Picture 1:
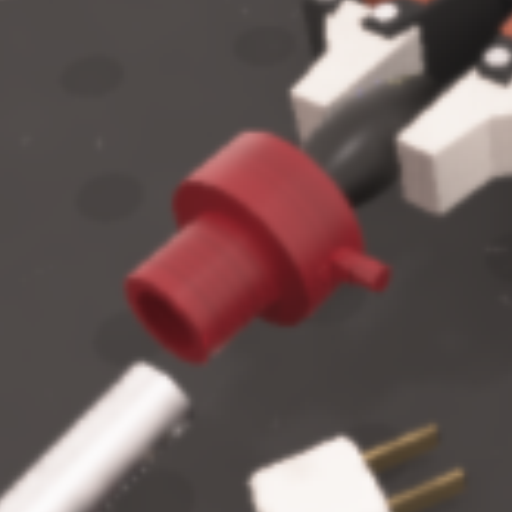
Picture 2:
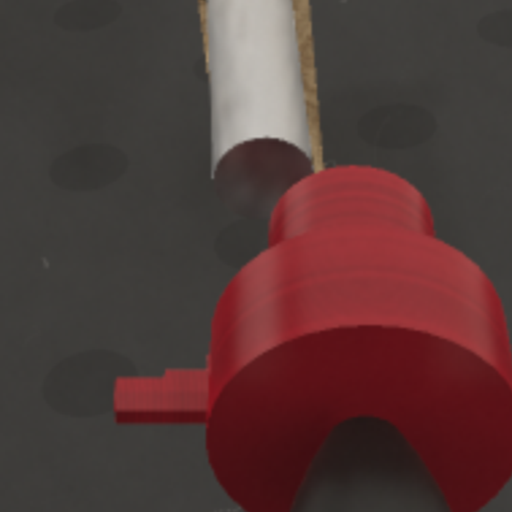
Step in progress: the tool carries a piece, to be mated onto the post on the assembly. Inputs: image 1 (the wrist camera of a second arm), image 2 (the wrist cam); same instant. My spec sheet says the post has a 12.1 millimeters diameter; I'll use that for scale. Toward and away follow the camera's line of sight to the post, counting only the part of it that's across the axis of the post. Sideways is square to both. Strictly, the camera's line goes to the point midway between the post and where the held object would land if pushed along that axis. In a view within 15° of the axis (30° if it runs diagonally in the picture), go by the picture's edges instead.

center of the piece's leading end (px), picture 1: [165, 321]
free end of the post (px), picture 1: [162, 393]
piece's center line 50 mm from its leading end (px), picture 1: [360, 149]
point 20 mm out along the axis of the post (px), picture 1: [243, 310]
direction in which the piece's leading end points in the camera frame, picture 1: [-0.59, 0.65, -0.47]
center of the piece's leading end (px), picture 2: [350, 230]
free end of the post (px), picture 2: [264, 179]
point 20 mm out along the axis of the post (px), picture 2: [273, 288]
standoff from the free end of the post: 11.4 mm
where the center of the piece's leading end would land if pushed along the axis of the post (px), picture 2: [341, 171]
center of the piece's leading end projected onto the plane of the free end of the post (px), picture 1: [118, 368]

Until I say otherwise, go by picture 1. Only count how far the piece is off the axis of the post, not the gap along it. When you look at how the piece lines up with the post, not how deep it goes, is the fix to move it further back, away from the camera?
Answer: No

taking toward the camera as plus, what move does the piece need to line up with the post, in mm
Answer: +5.3 mm

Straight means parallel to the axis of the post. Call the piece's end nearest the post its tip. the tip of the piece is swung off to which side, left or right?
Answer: left

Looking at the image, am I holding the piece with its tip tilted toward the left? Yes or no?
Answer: Yes

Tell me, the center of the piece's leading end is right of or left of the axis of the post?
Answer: left

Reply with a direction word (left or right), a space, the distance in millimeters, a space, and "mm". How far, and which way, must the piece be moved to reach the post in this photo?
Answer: right 7.6 mm
